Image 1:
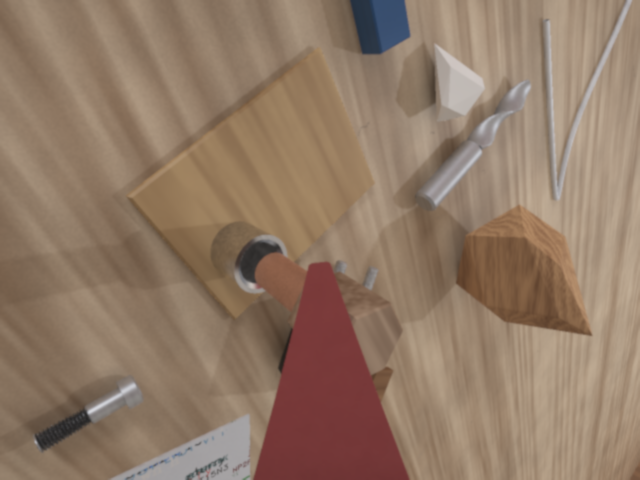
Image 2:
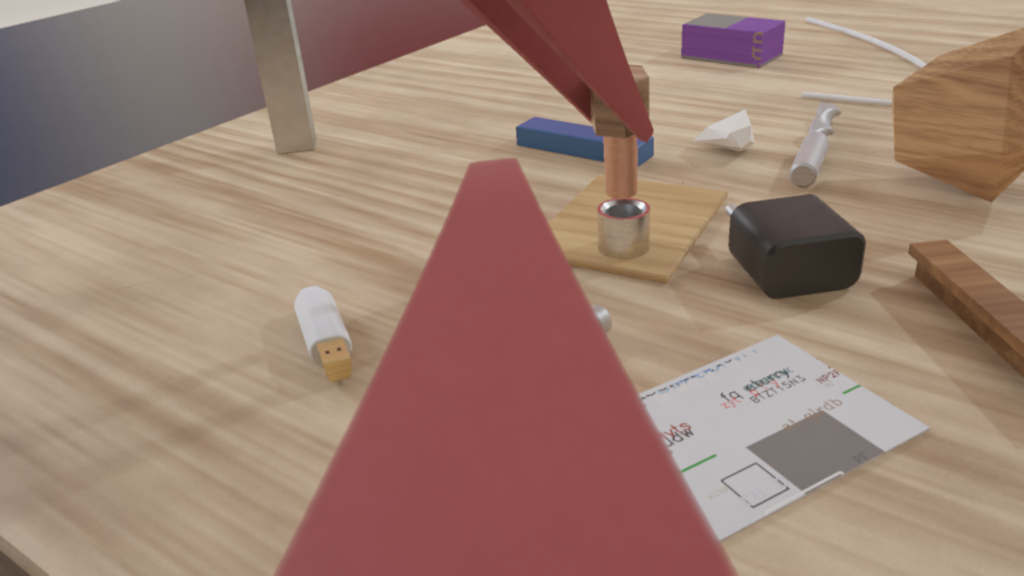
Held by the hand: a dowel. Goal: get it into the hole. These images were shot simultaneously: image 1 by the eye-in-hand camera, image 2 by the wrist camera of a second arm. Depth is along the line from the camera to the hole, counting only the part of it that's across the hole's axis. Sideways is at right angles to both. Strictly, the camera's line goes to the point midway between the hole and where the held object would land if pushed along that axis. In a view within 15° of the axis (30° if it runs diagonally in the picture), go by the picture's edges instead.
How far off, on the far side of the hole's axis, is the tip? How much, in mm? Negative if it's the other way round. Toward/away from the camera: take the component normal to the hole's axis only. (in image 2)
0

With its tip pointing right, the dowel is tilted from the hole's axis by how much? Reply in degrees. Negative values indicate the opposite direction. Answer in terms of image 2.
1

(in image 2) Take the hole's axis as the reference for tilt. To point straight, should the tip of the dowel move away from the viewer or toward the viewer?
toward

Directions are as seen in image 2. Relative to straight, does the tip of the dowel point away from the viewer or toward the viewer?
away

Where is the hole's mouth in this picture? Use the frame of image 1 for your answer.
[261, 264]

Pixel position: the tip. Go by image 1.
[272, 270]

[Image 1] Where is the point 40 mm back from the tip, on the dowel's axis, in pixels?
[361, 338]

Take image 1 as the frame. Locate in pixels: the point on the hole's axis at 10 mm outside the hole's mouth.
[280, 275]

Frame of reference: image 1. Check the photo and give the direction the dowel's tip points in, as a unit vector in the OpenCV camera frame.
[-0.59, -0.33, 0.74]

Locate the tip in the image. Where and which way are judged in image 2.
[621, 191]

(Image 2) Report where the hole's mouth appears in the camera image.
[623, 208]

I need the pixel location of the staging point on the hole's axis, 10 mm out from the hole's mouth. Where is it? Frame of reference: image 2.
[623, 182]

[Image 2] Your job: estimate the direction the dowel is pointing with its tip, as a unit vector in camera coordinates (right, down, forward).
[0.09, 0.83, 0.54]

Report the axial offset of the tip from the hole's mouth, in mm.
7 mm

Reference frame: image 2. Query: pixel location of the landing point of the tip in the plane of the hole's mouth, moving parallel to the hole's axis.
[621, 208]

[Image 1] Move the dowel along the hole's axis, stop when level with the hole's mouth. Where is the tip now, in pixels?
[260, 263]

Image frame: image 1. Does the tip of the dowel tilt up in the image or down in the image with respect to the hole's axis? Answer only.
up

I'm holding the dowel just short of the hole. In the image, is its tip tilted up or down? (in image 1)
Up
